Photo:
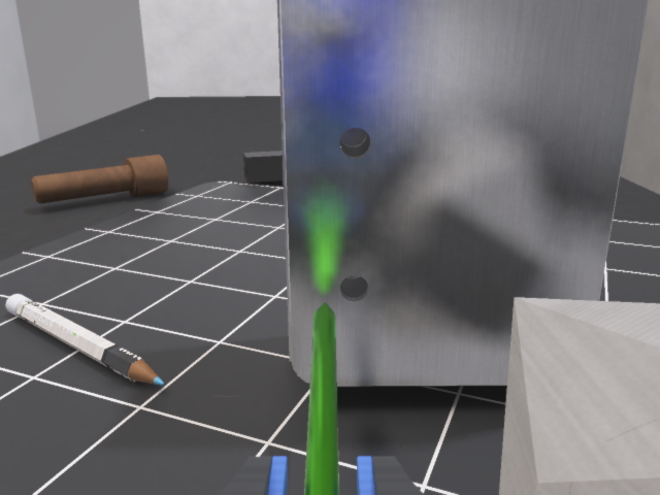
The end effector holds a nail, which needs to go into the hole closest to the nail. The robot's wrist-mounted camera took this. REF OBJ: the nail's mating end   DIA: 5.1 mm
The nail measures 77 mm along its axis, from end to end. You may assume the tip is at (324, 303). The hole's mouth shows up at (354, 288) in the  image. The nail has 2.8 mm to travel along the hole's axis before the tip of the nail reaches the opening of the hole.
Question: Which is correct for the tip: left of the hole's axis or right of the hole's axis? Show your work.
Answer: Tip at (324, 303), hole at (354, 288)
Gap along the axis ≈ 2.8 mm
Pushed straight in, it lands at (324, 298)
Its miss has a component of 29.8 px left
Scale that way ≈ 3.96 px/mm
Offset = 29.8 / 3.96 = 7.5 mm
Final answer: Left
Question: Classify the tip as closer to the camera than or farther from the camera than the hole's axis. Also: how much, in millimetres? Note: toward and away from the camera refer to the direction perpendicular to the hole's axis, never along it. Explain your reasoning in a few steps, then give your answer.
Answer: Tip at (324, 303), hole at (354, 288)
Gap along the axis ≈ 2.8 mm
Pushed straight in, it lands at (324, 298)
Its miss has a component of 9.0 px farther from the camera
Scale that way ≈ 3.62 px/mm
Offset = 9.0 / 3.62 = 2.5 mm
Final answer: Farther, 2.5 mm
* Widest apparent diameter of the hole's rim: 28 px
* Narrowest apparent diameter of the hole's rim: 26 px
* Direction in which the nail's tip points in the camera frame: [0.00, -0.34, 0.94]
